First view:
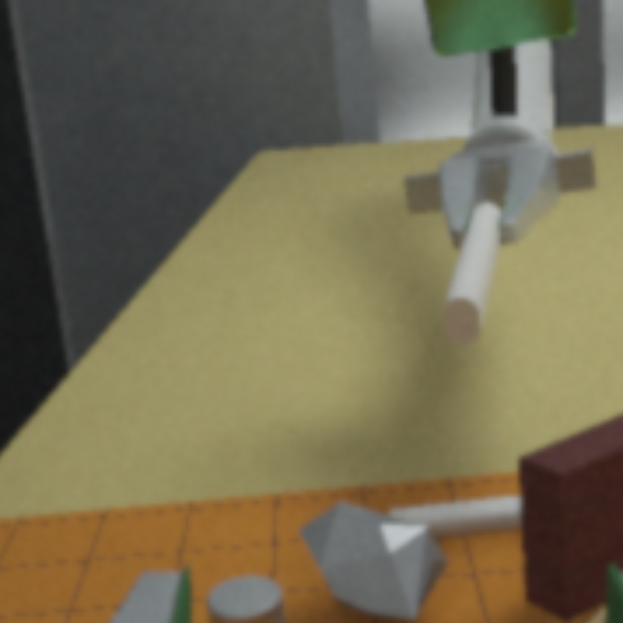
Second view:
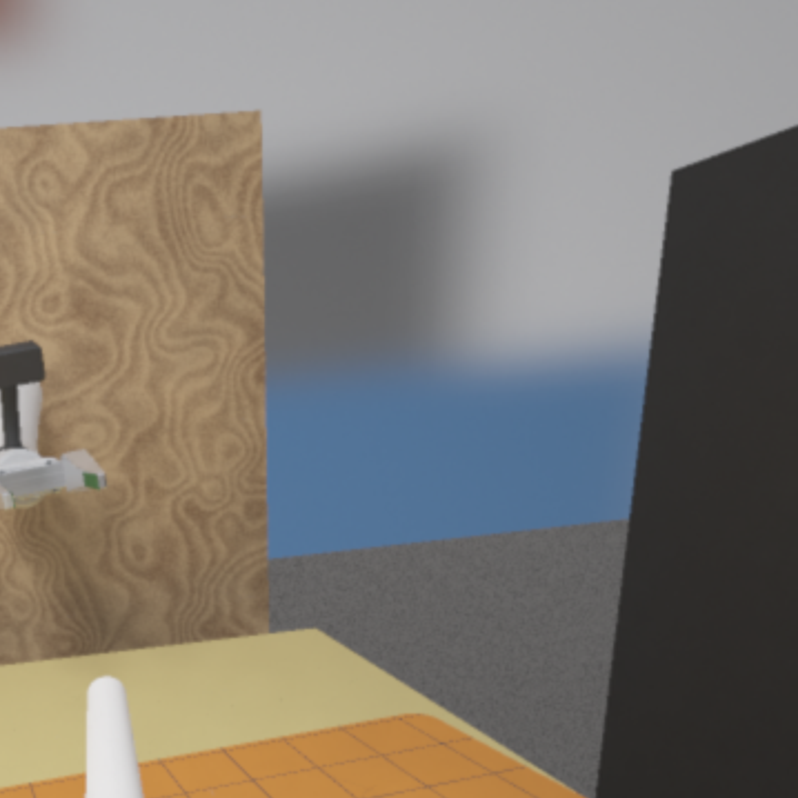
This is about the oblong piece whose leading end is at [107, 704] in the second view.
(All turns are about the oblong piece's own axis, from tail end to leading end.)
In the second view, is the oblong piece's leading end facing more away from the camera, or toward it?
Away
